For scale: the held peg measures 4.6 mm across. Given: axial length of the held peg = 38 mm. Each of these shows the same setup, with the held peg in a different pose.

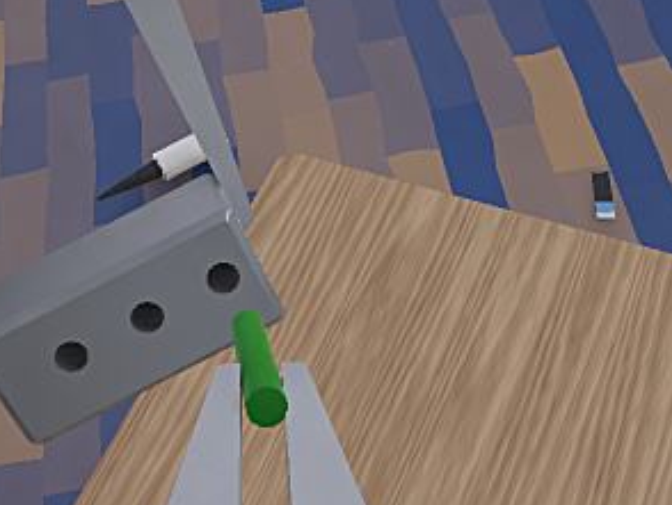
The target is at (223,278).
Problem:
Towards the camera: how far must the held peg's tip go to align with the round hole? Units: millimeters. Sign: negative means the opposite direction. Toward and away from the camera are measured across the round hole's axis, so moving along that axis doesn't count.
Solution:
-1.7

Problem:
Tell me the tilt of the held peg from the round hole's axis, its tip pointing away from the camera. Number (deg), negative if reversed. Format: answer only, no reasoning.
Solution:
12

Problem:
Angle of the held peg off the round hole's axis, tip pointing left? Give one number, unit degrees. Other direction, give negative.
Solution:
-2

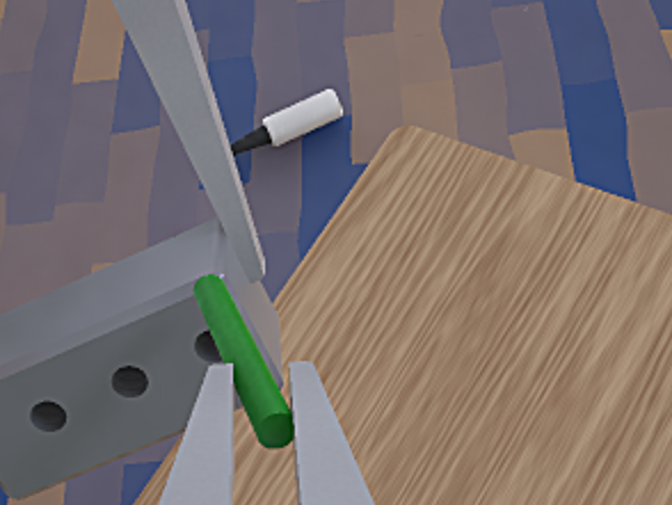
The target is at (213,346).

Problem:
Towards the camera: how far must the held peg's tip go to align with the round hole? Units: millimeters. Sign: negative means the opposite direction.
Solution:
-11.5

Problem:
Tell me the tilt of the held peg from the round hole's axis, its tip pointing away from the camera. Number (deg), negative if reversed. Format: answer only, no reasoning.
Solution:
2

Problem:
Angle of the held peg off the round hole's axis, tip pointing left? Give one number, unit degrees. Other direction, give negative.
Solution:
13

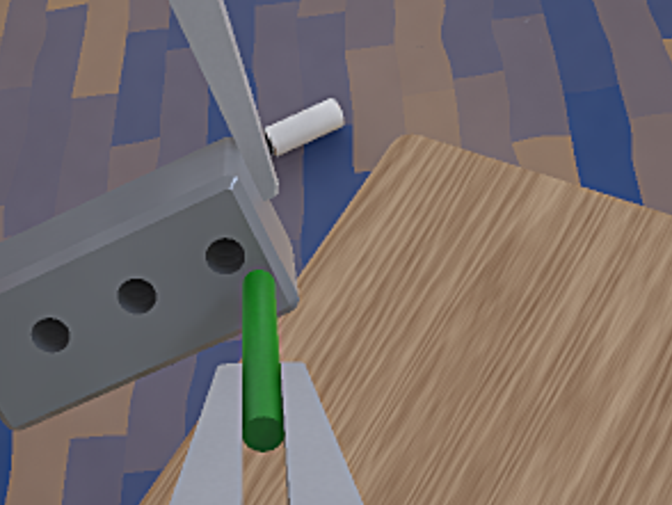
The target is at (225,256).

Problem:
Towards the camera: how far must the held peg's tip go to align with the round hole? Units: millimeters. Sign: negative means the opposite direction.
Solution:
3.5

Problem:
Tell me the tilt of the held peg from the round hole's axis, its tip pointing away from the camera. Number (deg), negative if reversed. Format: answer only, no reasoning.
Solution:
-3

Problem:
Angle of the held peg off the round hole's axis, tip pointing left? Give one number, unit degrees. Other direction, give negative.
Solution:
0

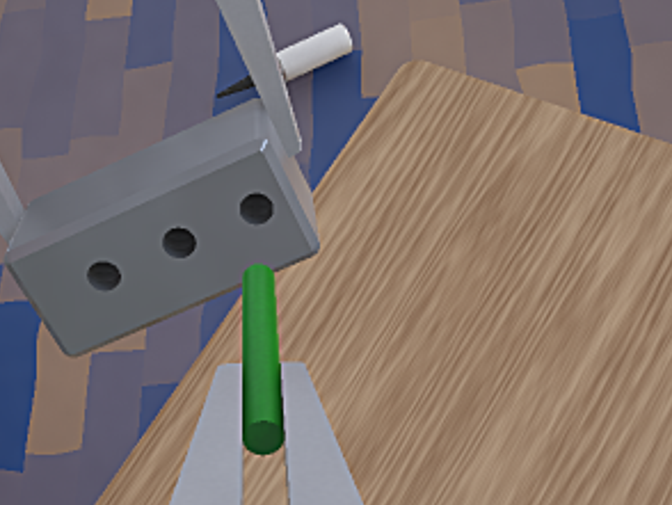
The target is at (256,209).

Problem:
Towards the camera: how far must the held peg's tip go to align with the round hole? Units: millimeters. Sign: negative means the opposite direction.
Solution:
-0.1

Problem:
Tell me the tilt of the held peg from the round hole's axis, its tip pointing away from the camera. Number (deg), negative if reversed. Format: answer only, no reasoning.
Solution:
0

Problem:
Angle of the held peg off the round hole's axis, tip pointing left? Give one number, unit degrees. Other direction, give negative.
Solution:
0

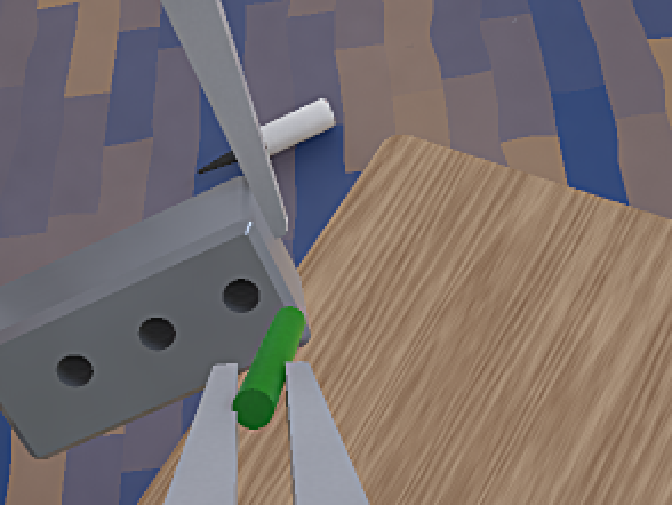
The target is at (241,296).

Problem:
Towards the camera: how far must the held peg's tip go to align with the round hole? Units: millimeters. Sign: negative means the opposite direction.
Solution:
1.4

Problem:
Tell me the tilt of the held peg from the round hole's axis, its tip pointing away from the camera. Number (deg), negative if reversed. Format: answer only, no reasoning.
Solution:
12

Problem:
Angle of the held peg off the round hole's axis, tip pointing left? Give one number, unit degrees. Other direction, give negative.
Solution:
-9

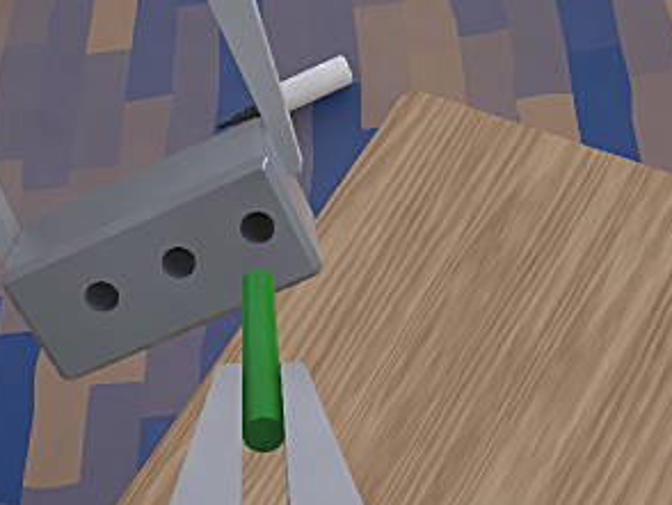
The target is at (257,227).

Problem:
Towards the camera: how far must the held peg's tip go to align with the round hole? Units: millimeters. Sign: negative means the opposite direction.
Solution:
-0.2

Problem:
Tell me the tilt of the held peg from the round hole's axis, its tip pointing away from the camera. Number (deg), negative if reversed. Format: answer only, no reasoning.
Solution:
0

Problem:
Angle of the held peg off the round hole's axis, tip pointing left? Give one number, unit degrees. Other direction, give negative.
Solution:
0

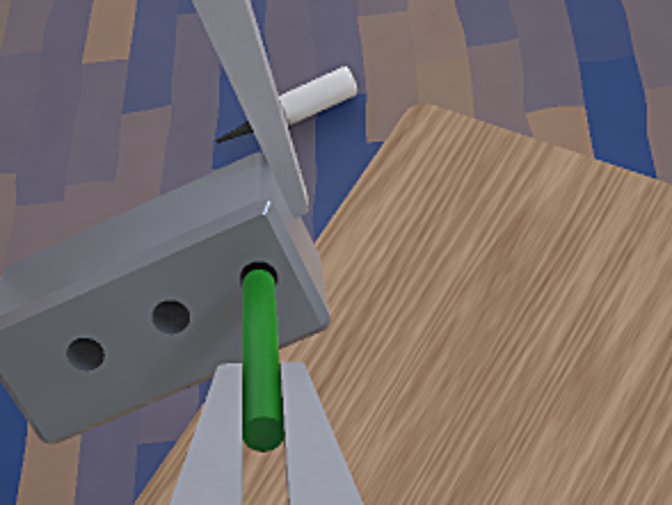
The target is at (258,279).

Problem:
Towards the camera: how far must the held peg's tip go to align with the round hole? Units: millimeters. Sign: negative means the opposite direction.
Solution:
0.0

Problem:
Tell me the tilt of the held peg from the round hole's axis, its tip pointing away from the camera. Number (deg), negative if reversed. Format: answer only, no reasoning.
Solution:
0

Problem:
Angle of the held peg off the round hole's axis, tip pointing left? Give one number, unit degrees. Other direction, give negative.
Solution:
0

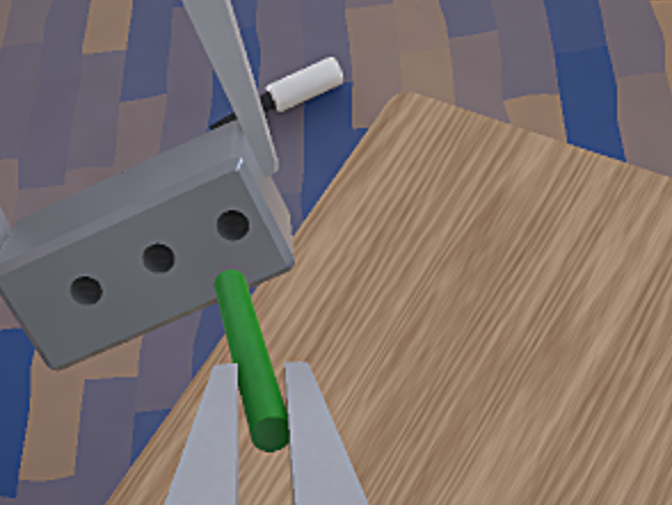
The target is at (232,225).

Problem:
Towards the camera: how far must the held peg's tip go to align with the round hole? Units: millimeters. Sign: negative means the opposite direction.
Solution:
-3.4

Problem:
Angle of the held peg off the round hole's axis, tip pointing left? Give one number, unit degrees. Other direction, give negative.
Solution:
7
